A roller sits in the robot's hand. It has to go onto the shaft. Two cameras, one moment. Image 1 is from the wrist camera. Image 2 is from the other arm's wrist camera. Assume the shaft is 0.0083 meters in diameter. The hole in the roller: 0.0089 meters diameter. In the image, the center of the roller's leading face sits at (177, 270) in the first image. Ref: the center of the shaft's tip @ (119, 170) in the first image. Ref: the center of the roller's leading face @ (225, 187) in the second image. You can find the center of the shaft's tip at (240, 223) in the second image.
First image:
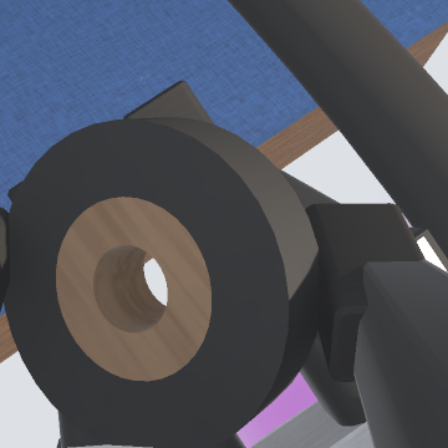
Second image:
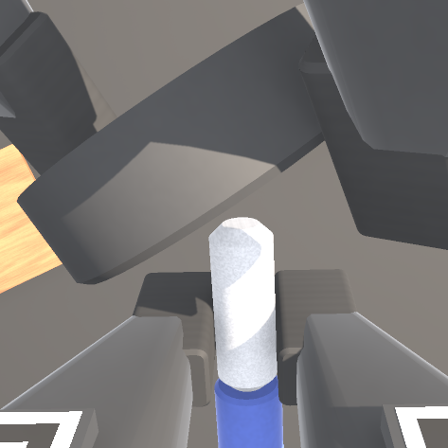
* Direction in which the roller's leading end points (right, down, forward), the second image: [0.55, 0.82, 0.16]
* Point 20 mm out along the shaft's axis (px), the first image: (104, 143)
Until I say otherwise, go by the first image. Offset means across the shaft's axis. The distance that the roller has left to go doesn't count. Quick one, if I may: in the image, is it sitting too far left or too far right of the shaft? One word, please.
right
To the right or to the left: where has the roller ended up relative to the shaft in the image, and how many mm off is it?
To the right, 7.2 mm
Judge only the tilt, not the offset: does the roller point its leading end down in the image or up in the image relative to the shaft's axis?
Up
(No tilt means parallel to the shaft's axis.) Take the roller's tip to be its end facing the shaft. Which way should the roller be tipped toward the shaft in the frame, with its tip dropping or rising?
dropping
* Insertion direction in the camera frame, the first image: [0.01, 0.16, 0.99]
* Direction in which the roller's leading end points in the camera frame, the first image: [0.50, -0.06, 0.86]
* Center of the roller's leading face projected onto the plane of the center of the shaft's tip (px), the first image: (177, 271)
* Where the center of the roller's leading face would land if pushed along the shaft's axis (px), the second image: (229, 267)
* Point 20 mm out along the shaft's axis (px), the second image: (232, 60)
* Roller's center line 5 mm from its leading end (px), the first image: (154, 279)
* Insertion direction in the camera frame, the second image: [0.04, 0.94, 0.33]
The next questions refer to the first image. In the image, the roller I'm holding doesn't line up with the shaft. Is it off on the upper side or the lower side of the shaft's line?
lower
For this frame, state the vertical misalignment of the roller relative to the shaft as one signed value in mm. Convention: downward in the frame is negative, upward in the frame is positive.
-12.4 mm
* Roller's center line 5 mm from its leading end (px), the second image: (197, 145)
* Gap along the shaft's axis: 8.7 mm
